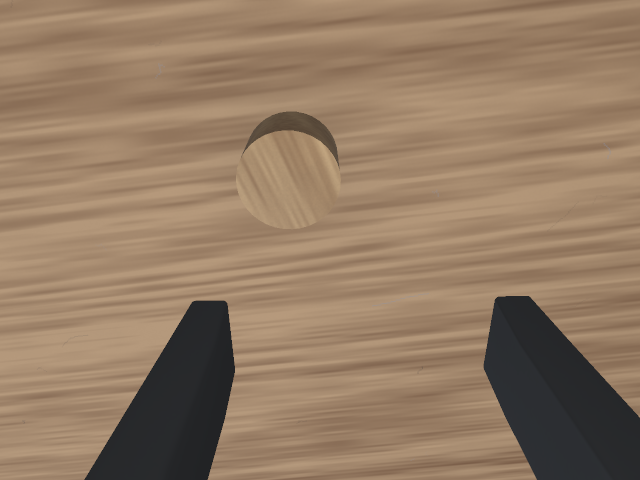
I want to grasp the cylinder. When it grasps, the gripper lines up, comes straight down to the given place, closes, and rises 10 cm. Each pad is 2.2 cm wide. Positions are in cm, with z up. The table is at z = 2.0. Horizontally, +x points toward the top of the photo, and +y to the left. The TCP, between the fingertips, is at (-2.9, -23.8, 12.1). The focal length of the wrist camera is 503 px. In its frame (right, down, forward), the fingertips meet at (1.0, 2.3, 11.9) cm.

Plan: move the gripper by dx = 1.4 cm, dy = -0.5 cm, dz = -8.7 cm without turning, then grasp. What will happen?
A finger hits the cylinder on the way in.

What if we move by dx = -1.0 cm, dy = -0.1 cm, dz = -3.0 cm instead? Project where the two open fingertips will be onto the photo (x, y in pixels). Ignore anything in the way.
(252, 303) and (456, 300)

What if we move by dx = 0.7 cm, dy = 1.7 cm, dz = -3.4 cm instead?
(190, 246) and (399, 243)

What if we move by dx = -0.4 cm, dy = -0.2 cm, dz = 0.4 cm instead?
(239, 363) and (501, 359)
